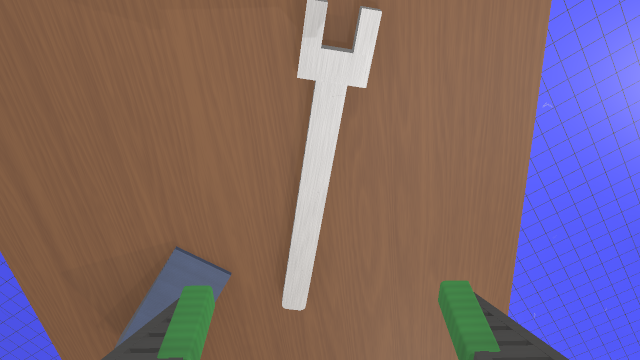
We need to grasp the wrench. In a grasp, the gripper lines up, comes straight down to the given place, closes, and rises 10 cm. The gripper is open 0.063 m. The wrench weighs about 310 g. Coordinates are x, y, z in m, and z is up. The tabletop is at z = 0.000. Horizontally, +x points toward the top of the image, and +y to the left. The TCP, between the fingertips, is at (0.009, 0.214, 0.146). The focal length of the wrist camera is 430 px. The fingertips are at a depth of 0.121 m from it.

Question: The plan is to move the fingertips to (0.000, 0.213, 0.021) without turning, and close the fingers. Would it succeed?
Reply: No.

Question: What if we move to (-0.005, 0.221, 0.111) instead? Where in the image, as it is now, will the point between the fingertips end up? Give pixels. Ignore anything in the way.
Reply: (304, 254)

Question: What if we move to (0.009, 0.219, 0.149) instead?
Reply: (310, 301)

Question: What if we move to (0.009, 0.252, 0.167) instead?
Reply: (169, 354)
